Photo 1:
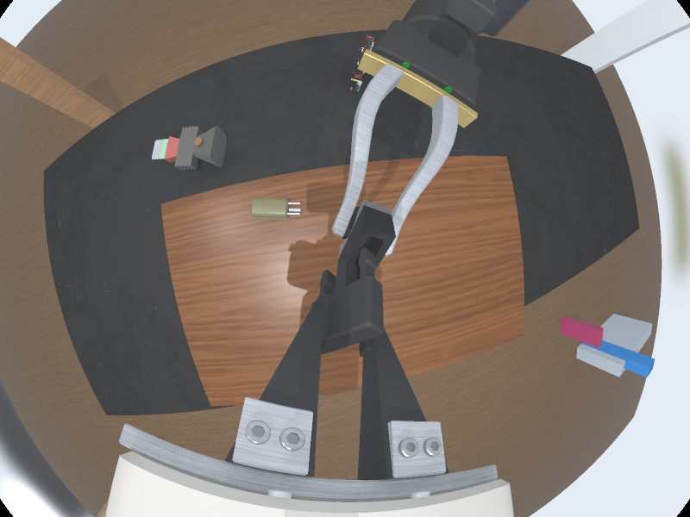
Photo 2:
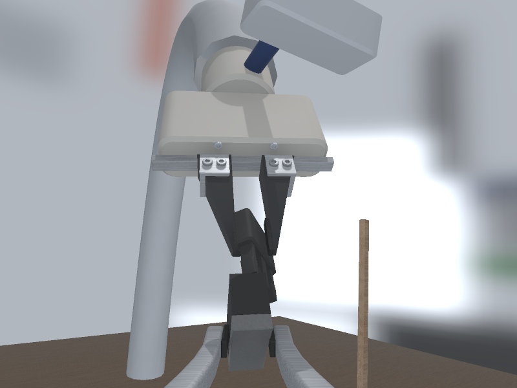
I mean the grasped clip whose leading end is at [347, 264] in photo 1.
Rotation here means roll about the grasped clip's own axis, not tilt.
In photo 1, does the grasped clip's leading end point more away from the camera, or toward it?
away

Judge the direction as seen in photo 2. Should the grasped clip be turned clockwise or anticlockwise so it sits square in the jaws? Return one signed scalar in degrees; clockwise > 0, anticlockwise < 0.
28

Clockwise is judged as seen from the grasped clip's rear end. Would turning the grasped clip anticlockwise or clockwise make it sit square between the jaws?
anticlockwise
